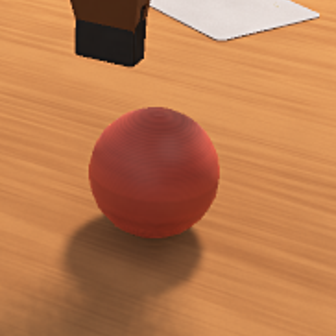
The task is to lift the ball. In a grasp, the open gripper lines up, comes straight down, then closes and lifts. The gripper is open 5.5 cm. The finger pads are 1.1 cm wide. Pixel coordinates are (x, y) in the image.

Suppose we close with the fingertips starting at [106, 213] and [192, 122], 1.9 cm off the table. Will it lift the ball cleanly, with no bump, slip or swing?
Yes.
